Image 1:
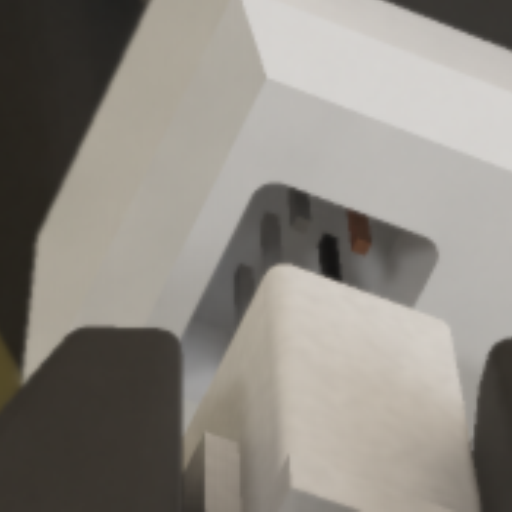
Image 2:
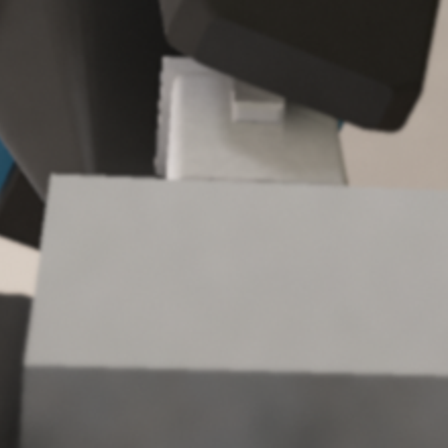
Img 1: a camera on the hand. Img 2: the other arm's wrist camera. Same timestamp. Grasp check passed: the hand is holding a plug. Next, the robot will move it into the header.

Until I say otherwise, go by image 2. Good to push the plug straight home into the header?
Yes. It's lined up and straight, so guide it straight in.

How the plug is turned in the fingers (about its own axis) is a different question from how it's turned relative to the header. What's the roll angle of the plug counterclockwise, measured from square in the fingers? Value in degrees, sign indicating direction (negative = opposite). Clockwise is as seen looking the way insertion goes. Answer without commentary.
-20.4
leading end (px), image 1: (310, 394)
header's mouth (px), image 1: (300, 316)
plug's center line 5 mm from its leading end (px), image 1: (316, 464)
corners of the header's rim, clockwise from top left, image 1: (261, 175), (446, 244), (337, 452), (155, 388)
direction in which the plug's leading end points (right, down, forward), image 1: [-0.11, -0.32, 0.94]
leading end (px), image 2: (257, 242)
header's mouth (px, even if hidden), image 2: (264, 294)
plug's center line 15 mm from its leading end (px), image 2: (248, 133)
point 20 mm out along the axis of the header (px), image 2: (251, 140)
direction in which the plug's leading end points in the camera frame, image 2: [0.12, 0.33, -0.94]
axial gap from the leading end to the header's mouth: 6.3 mm
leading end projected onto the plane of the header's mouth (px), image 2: (261, 296)
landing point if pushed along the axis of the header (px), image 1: (304, 315)
